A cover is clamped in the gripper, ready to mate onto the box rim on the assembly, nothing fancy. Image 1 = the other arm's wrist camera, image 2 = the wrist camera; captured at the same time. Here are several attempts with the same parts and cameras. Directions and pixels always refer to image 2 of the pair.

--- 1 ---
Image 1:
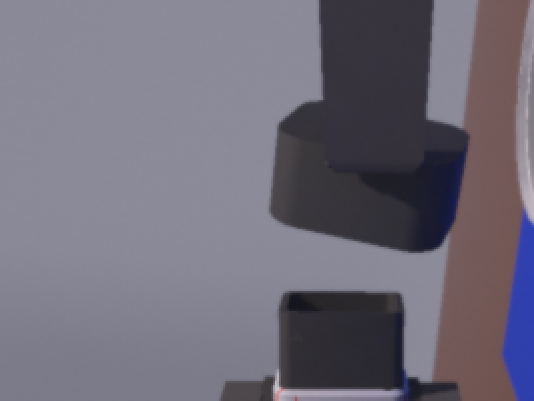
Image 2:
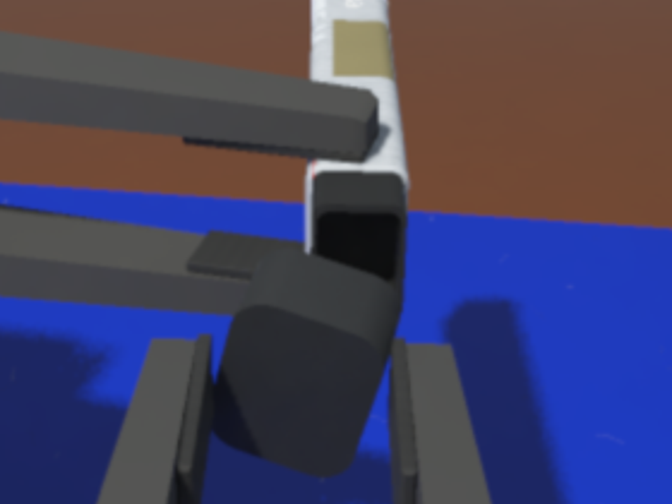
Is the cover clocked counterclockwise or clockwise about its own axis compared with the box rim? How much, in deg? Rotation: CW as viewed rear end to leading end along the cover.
Clockwise, 14°
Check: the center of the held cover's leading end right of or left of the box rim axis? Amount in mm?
Left, 5.9 mm
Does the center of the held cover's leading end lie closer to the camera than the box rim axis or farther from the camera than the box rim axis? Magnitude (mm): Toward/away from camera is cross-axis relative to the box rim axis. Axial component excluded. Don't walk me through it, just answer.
Farther, 3.0 mm

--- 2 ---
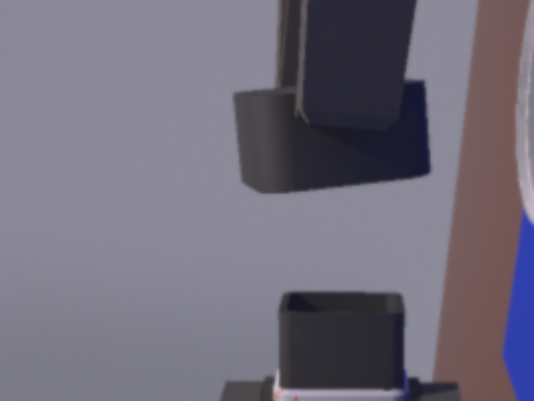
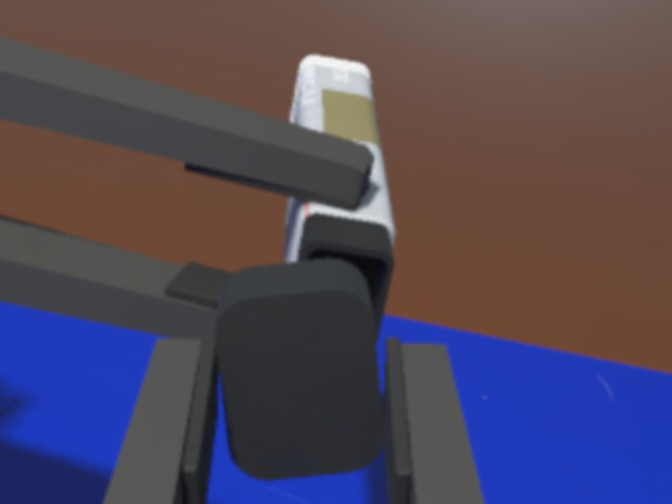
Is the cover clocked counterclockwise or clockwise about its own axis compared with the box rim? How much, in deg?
Counterclockwise, 16°
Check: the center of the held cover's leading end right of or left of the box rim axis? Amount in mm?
Left, 5.9 mm
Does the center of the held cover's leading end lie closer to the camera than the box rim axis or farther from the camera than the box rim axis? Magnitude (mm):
Closer, 2.3 mm

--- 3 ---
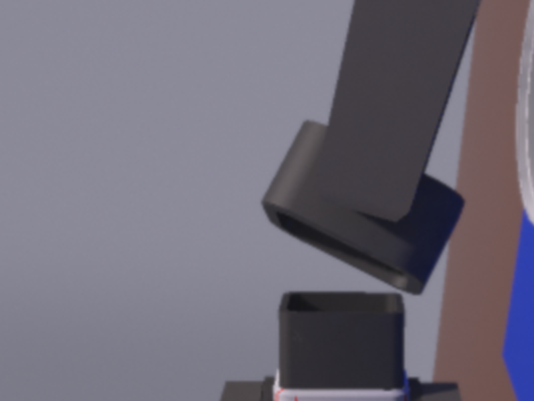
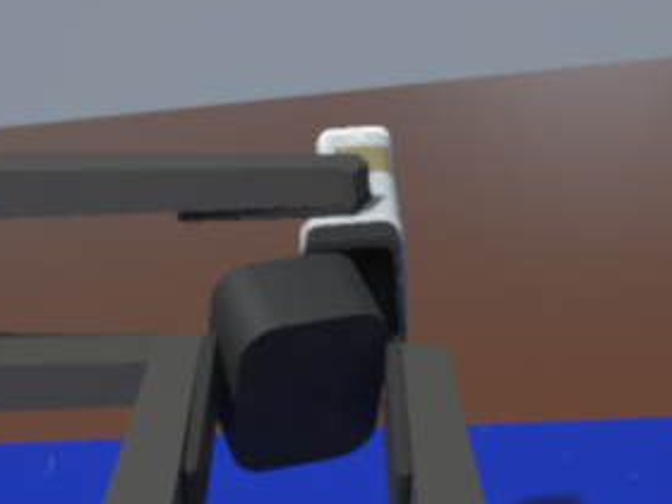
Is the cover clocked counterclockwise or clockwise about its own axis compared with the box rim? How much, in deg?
Clockwise, 6°
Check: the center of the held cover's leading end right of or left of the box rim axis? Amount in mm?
Left, 9.9 mm
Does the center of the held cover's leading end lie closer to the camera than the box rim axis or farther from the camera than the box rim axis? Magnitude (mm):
Farther, 2.0 mm

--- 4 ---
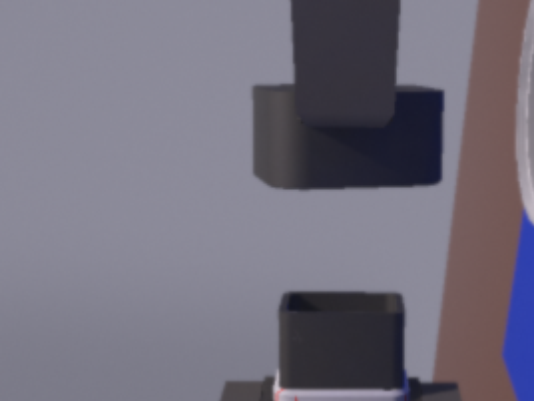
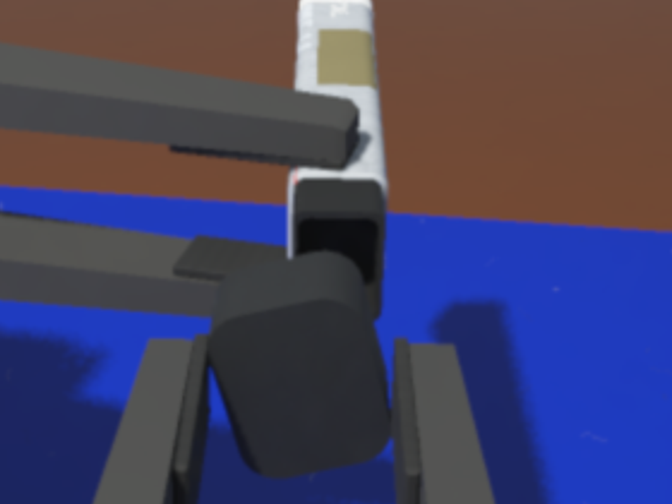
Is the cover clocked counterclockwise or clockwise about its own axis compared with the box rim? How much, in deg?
Counterclockwise, 15°
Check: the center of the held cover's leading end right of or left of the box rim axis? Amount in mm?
Left, 4.8 mm
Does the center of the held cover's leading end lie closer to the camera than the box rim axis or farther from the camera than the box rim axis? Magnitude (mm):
Farther, 0.5 mm

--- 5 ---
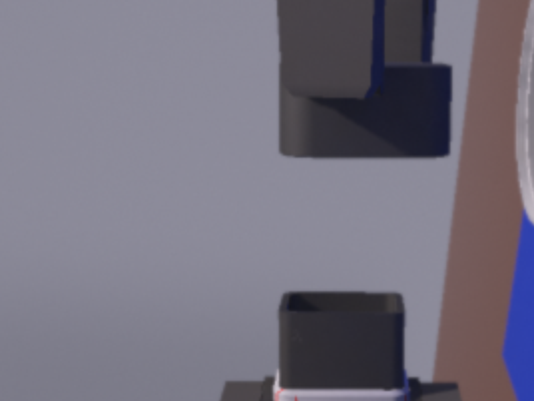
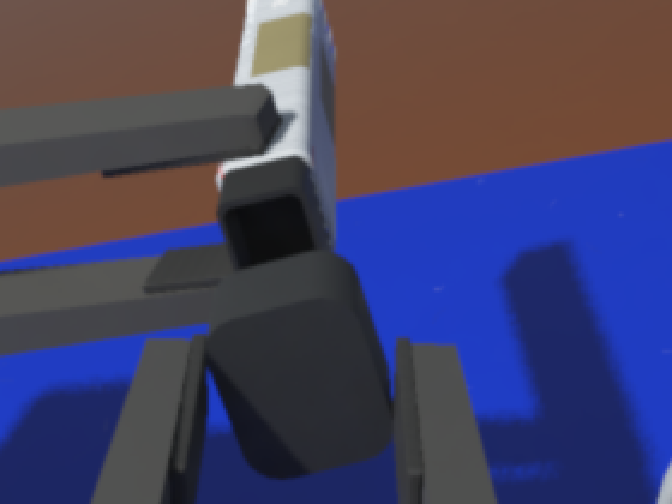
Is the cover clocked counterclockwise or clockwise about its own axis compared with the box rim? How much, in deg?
Counterclockwise, 2°
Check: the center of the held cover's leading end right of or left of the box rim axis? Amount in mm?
Right, 4.7 mm
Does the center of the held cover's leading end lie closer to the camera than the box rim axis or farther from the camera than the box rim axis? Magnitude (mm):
Farther, 1.6 mm
